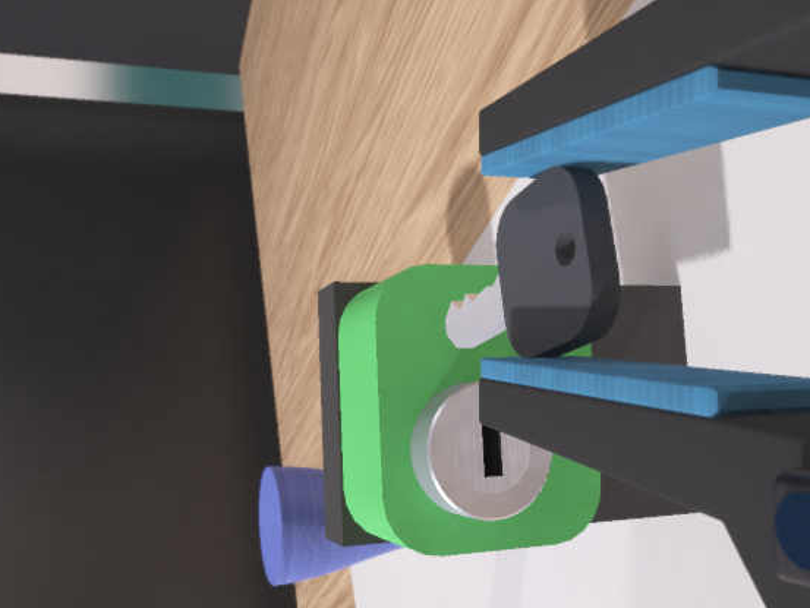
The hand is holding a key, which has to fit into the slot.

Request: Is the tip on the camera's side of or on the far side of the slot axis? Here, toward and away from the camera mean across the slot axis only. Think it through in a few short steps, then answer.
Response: Tip at (453, 327), slot at (492, 449)
Gap along the axis ≈ 9.7 mm
Pushed straight in, it lands at (428, 334)
Its miss has a component of 51.5 px towards the camera
Scale that way ≈ 5.86 px/mm
Offset = 51.5 / 5.86 = 8.8 mm
Answer: camera's side
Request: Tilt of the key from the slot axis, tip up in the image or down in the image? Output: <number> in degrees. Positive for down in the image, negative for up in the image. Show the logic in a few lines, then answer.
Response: Tip at (453, 327)
30 mm back along its center line: (558, 261)
If it were straight, that would be at (562, 297)
The difference has a component of 36.6 px up in the image
At about 8.89 px/mm, that's 36.6 / 8.89 = 4.1 mm
Its back end leans asin(4.1 / 30) = 8° that way, so its tip points down in the image
Answer: +8
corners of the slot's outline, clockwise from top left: (481, 423), (499, 422), (502, 476), (484, 477)
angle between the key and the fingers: 15 degrees
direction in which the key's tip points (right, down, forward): [-0.31, 0.26, 0.91]
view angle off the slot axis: 26 degrees
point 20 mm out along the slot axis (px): (558, 453)
